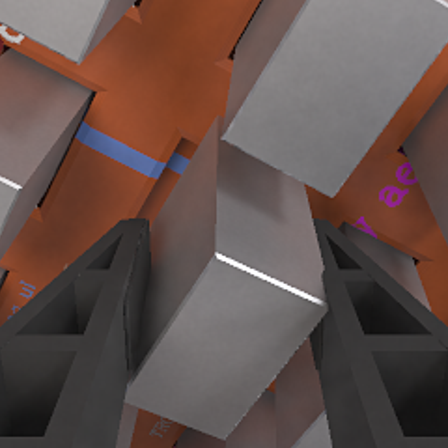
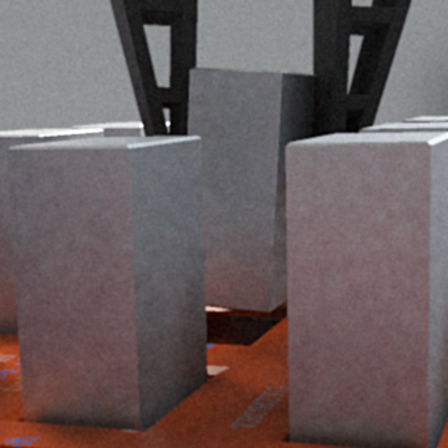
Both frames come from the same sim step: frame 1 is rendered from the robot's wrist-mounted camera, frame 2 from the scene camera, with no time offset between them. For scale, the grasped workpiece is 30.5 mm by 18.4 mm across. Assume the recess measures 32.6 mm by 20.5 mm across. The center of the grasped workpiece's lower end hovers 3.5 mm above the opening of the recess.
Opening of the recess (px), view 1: (189, 217)
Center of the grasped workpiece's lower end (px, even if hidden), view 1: (221, 191)
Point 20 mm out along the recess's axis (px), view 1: (177, 272)
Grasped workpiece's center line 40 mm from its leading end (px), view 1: (220, 324)
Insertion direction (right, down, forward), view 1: [0.06, -0.43, 0.90]
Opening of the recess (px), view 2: (221, 323)
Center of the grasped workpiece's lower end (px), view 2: (247, 296)
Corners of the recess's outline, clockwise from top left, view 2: (145, 338), (199, 306), (289, 309), (247, 343)
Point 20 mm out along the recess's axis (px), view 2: (219, 225)
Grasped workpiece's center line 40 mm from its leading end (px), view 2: (256, 104)
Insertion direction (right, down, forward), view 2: [0.03, 0.98, 0.19]
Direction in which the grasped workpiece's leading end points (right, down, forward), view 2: [-0.04, 0.98, 0.19]
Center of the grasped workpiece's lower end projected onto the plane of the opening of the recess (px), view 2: (247, 312)
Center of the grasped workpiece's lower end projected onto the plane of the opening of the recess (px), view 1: (222, 183)
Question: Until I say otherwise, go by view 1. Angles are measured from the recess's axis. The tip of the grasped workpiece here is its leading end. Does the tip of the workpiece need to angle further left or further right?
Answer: Further right
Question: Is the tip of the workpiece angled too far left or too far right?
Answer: Too far left
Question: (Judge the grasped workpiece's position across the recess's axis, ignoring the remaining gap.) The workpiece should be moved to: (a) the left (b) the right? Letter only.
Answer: a
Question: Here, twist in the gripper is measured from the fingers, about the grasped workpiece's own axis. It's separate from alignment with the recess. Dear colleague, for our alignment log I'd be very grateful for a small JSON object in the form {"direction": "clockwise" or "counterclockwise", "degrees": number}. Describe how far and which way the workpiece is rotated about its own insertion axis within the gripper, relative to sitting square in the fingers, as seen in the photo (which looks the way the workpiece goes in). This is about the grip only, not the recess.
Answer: {"direction": "clockwise", "degrees": 29.1}
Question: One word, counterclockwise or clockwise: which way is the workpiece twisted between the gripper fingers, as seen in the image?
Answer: clockwise
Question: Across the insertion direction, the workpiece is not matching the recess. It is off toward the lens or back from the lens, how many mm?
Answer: Toward the lens, 9.9 mm.
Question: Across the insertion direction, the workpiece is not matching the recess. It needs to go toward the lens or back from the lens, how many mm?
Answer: Back from the lens, 9.9 mm.
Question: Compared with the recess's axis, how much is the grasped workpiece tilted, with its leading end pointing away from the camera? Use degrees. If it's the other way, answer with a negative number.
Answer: -0.4
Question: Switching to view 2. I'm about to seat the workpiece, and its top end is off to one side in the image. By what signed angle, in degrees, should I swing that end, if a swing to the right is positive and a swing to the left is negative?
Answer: -3.8°
